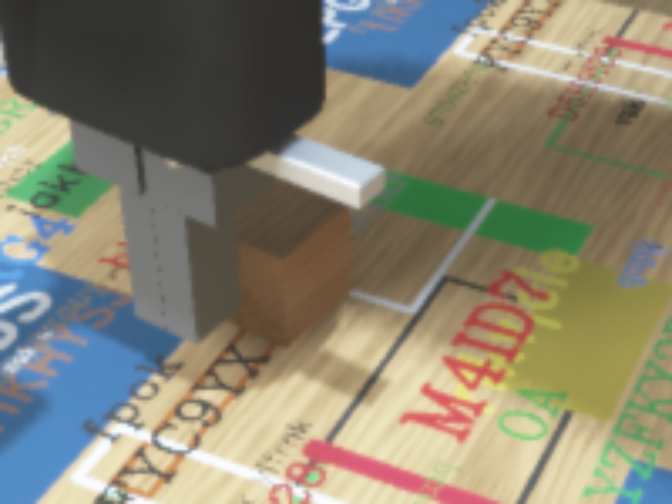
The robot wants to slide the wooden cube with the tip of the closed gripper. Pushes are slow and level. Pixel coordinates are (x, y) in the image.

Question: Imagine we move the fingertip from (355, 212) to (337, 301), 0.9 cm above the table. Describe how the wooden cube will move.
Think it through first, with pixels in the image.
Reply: In the image, it goes mostly down.
The center of mass is at (273, 257). Projected to the push's height, it's at (274, 273).
The push's line passes right of the center of mass.
Pushing down, right of the center of mass, turns it clockwise.
Answer: It slides, and turns clockwise by about 45° (seen from above).
